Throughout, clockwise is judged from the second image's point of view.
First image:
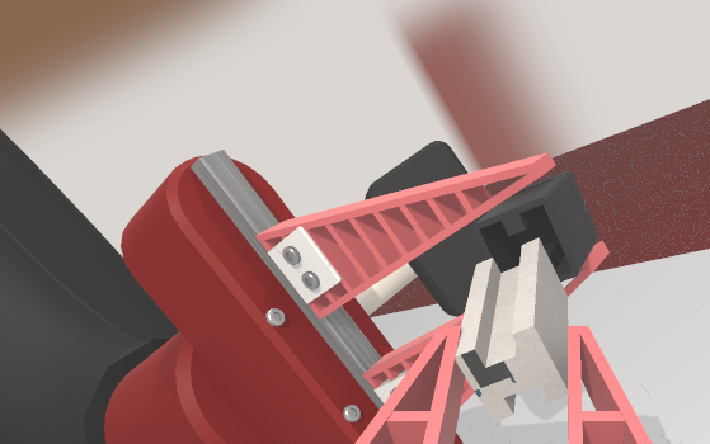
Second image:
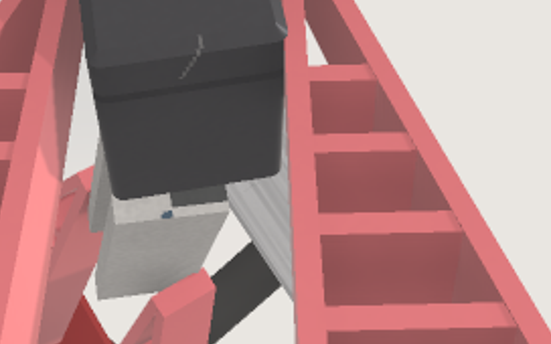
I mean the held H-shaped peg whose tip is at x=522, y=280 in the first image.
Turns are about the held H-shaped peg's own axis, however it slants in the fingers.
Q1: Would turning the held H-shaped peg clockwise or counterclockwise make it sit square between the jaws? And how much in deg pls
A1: 24° counterclockwise
